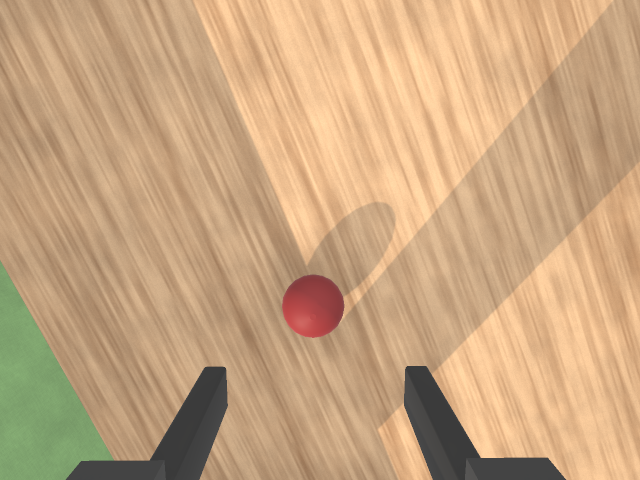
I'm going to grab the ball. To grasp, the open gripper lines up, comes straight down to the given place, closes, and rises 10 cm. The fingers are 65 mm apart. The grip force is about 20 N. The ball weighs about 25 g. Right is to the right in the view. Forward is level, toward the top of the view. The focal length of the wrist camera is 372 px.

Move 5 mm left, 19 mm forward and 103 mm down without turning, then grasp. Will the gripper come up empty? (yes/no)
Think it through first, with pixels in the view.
Open fingertips: [255, 269] and [358, 269]
Their height above the table: 41 mm
Way in: clear.
Between the pads: nothing. They close 13 mm to the side of it.
Answer: yes

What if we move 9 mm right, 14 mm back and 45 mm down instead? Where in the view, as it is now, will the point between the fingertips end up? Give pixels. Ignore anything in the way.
[333, 363]
